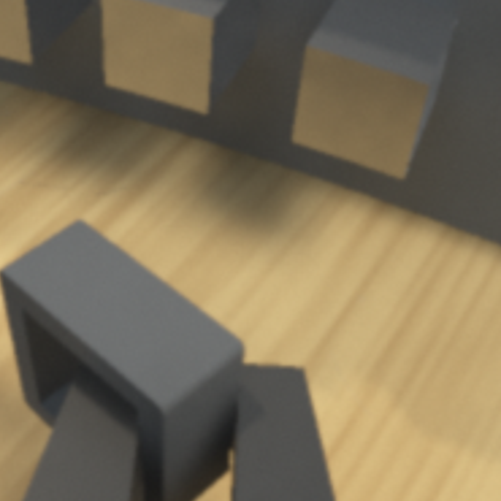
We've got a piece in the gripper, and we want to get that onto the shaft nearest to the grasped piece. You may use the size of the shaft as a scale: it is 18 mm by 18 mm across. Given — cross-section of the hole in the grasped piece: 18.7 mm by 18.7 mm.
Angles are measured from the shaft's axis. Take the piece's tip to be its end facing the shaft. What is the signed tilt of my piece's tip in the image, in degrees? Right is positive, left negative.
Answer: 20°
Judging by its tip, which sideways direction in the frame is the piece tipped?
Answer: Right
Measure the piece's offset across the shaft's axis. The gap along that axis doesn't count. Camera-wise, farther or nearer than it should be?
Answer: Farther
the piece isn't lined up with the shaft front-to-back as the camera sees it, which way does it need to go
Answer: forward, toward the camera
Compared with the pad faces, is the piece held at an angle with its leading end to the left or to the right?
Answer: right
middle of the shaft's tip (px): (357, 114)
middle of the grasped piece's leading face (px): (157, 349)
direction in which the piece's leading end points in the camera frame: [0.73, -0.56, 0.40]
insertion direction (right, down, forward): [0.44, -0.75, 0.50]
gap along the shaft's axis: 46.8 mm
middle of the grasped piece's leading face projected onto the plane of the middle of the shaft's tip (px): (291, 122)
